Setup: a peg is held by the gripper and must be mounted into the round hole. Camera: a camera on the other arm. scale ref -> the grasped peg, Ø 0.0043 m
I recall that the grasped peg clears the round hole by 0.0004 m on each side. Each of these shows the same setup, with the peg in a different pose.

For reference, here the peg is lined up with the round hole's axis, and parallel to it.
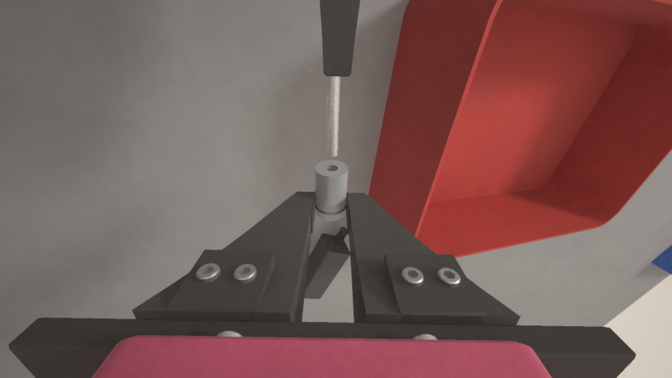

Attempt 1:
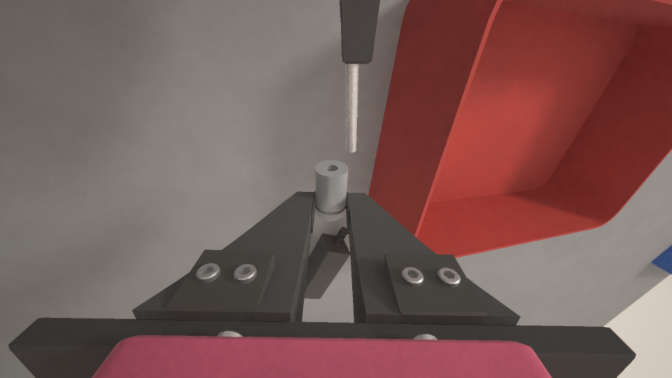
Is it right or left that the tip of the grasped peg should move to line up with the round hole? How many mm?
left, 7.0 mm

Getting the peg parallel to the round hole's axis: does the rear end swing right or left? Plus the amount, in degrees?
right, 2.6°

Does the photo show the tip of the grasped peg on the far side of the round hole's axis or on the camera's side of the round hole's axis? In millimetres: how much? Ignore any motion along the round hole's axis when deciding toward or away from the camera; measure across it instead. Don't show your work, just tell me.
camera's side, 2.7 mm

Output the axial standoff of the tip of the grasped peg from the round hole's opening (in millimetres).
9.6 mm

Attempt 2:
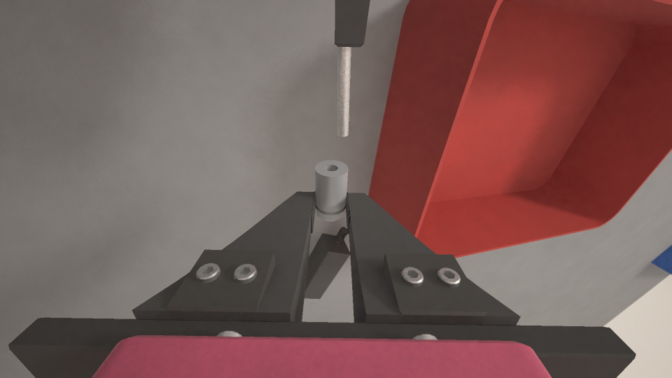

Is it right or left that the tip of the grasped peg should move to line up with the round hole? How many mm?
left, 3.9 mm

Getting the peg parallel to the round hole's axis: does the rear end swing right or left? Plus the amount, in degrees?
right, 1.5°

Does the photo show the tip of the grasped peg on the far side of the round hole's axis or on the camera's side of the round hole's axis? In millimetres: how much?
far side, 1.3 mm

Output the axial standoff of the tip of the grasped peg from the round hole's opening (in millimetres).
14.0 mm

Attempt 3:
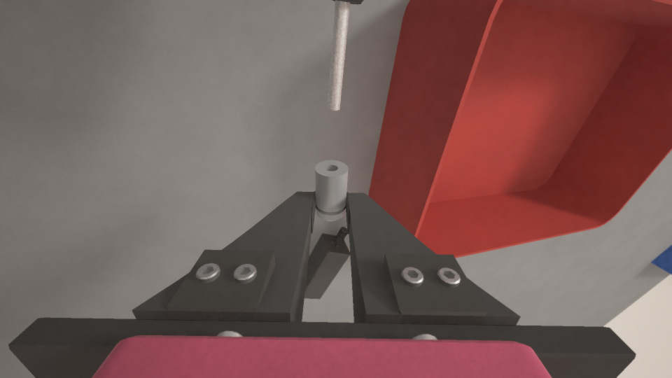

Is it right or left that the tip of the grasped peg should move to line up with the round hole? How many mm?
left, 0.2 mm

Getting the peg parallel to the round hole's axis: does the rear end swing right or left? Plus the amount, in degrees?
left, 3.5°

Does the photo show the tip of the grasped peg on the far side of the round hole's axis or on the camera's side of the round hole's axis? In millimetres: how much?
camera's side, 2.1 mm

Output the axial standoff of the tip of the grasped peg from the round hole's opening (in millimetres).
24.7 mm

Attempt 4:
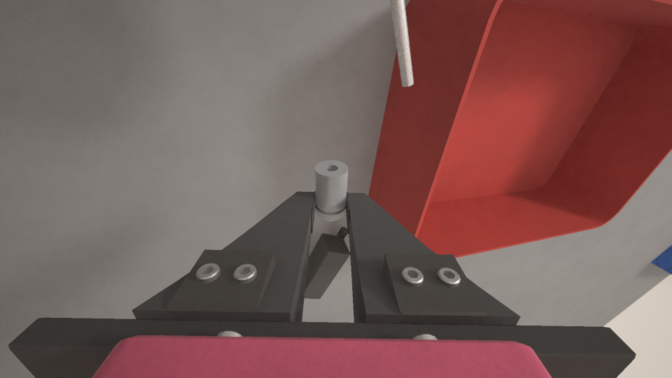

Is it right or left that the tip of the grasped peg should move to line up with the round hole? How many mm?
left, 26.0 mm

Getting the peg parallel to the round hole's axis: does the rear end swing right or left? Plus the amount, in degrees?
right, 17.8°

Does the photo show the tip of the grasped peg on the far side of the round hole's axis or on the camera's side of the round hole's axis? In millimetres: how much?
far side, 14.9 mm

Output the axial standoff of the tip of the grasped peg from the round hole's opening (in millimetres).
30.5 mm

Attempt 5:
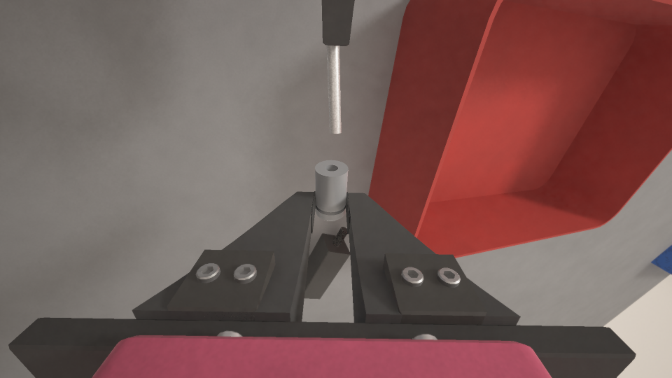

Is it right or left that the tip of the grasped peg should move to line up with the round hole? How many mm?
left, 1.1 mm

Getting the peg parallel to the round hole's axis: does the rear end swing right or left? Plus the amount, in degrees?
right, 3.4°

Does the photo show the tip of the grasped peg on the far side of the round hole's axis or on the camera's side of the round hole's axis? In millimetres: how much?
camera's side, 0.5 mm

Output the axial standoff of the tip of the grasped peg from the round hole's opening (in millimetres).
15.2 mm

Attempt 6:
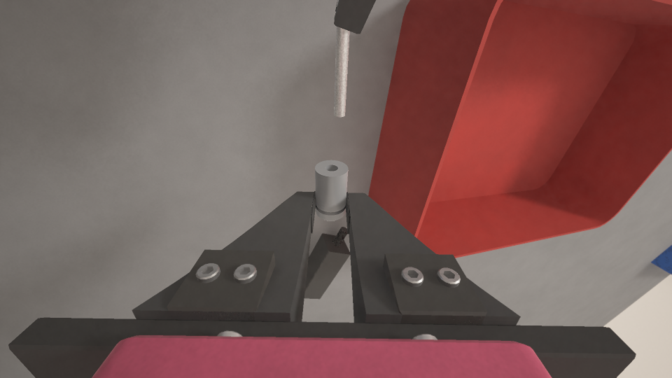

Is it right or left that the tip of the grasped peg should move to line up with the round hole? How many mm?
left, 2.4 mm

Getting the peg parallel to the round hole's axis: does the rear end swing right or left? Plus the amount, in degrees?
left, 0.2°

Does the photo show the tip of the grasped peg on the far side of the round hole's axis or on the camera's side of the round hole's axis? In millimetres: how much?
far side, 5.7 mm

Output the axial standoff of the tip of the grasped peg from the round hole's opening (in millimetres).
19.9 mm

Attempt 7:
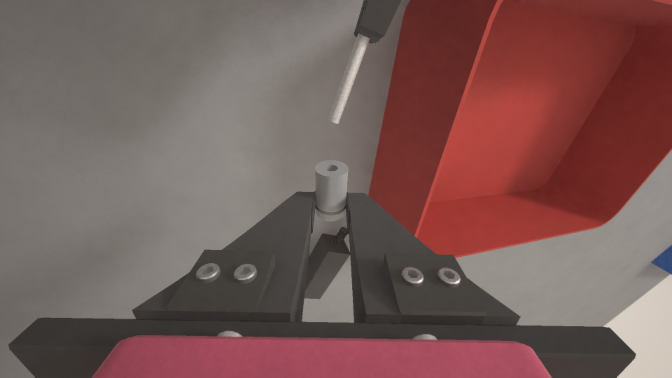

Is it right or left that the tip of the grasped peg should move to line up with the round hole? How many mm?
left, 0.2 mm

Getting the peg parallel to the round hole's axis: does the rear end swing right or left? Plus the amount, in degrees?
left, 18.6°

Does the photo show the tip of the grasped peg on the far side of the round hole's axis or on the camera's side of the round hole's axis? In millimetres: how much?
far side, 5.0 mm

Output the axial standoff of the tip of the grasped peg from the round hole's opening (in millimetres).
17.6 mm
